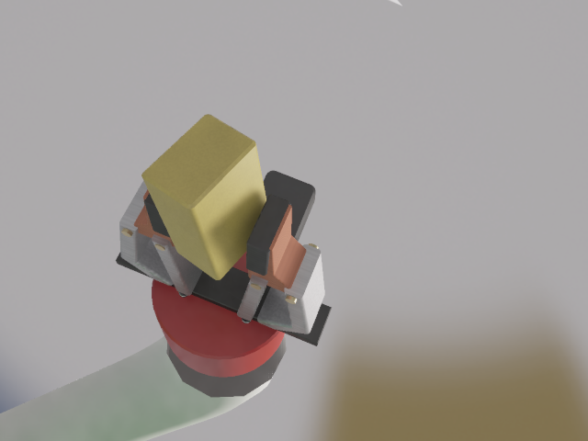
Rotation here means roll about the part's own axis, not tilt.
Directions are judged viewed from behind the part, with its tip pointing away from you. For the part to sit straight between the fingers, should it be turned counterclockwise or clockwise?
Clockwise

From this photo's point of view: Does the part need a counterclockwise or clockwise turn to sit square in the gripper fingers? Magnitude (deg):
17° counterclockwise

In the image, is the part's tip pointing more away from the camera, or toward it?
Toward
